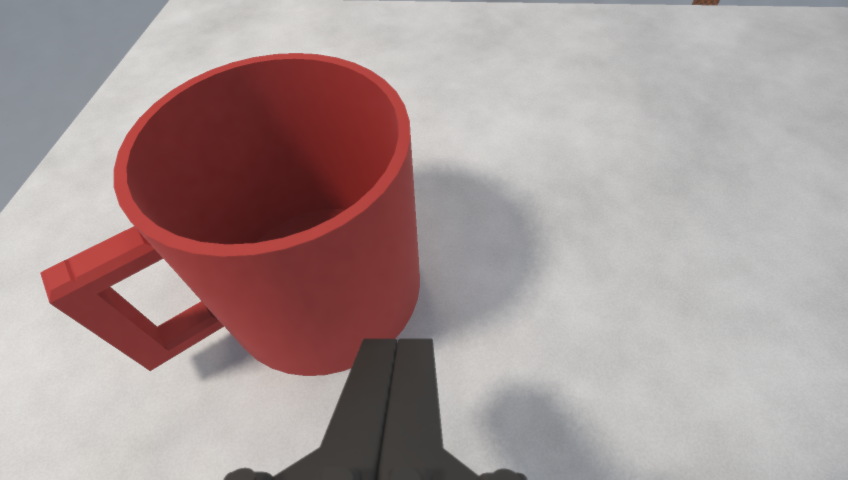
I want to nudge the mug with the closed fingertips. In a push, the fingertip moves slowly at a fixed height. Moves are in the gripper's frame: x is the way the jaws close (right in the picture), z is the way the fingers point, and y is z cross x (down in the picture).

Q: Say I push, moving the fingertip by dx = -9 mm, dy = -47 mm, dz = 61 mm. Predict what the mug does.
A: It slides, and turns counterclockwise by about 40° (seen from above).

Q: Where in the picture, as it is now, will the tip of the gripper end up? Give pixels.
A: (381, 157)

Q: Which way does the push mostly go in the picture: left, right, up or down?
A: up

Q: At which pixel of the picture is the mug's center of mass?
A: (292, 242)
